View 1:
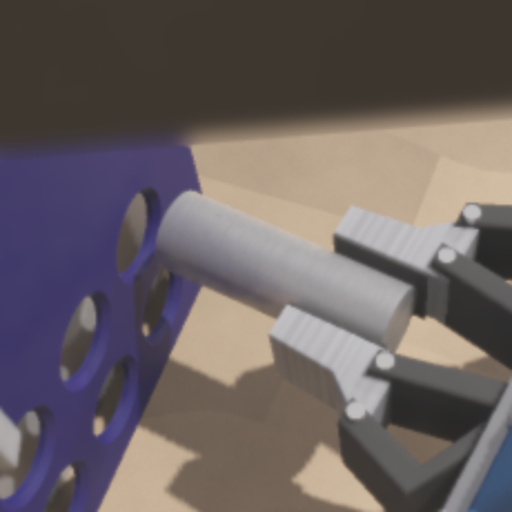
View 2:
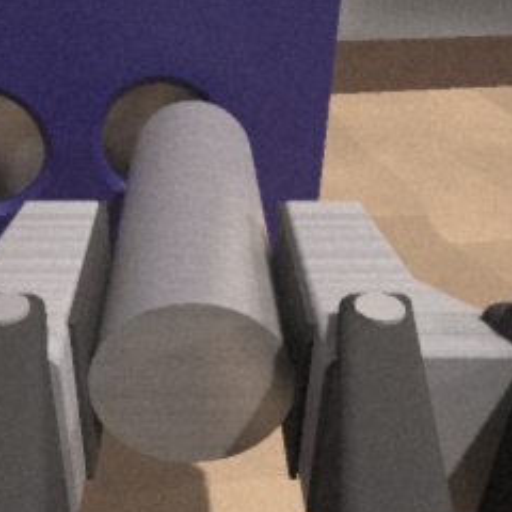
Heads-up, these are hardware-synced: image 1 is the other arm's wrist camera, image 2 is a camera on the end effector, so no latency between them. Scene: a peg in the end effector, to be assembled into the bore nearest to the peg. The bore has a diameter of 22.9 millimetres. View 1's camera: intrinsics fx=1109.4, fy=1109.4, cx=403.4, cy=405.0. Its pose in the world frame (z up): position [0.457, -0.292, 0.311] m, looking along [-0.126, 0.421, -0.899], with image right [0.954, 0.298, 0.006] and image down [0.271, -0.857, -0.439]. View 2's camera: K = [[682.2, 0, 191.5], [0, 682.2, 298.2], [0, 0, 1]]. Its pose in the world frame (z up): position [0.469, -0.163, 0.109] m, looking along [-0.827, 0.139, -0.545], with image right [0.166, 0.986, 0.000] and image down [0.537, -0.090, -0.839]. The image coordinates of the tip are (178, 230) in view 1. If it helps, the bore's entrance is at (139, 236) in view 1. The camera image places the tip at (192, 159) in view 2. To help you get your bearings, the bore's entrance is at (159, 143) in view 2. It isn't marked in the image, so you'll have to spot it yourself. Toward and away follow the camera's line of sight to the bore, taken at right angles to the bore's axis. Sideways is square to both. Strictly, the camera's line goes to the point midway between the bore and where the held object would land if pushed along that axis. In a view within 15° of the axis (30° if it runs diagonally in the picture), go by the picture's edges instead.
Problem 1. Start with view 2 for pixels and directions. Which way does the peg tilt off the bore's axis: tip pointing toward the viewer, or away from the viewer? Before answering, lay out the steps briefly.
Tip at (192, 159)
50 mm back along its center line: (192, 303)
If it were straight, that would be at (255, 300)
The difference has a component of 18.1 px toward the viewer
At about 6.27 px/mm, that's 18.1 / 6.27 = 2.9 mm
Its rear end leans asin(2.9 / 50) = 3° that way, so its tip points away from the viewer
Answer: Away
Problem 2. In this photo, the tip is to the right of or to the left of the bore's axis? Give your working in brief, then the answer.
Tip at (192, 159), bore at (159, 143)
Gap along the axis ≈ 9.2 mm
Pushed straight in, it lands at (184, 142)
Its miss has a component of 23.6 px to the right
Scale that way ≈ 4.96 px/mm
Offset = 23.6 / 4.96 = 4.8 mm
Answer: Right
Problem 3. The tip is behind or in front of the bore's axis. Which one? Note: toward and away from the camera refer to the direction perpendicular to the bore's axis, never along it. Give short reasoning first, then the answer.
View 2: tip at (192, 159), bore at (159, 143)
View 1: tip at (178, 230), bore at (139, 236)
Let g be the gap along the axis, d the offset away from view 2's camera, and s the offset to the right in view 2
s ≈ 4.8 mm
In view 2 it looks 5.0 mm out along the axis: 0.36 g + 0.93 d - 0.04 s = 5.0
In view 1 it looks 9.6 mm out along the axis: 0.93 g + 0.37 d + 0.06 s = 9.6
Solving: g = 9.2 mm, d = 2.0 mm
Answer: Behind
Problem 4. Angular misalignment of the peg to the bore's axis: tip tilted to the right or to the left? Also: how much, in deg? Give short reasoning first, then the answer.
Tip at (192, 159)
50 mm back along its center line: (192, 303)
If it were straight, that would be at (255, 300)
The difference has a component of 59.9 px to the left
At about 7.69 px/mm, that's 59.9 / 7.69 = 7.8 mm
Its rear end leans asin(7.8 / 50) = 9° that way, so its tip points to the right
Answer: 9 degrees right
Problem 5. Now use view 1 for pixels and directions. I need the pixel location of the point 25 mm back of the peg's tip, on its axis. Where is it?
(258, 265)
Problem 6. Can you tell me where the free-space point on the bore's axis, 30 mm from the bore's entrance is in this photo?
(243, 264)
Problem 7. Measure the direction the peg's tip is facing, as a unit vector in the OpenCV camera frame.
[-0.89, -0.41, 0.19]
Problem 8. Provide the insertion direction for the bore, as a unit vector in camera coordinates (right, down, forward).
[-0.95, -0.27, 0.13]
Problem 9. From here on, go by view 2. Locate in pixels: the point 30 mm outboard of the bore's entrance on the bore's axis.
(182, 206)
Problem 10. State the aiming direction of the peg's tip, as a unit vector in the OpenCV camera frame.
[0.00, -0.54, 0.84]
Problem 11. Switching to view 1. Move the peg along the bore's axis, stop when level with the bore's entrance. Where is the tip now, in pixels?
(147, 221)
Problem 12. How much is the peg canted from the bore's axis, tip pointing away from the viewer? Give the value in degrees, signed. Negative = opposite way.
5
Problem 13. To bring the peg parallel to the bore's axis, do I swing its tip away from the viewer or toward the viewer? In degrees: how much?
5 degrees toward
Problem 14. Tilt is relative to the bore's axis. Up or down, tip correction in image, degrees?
Down 8°
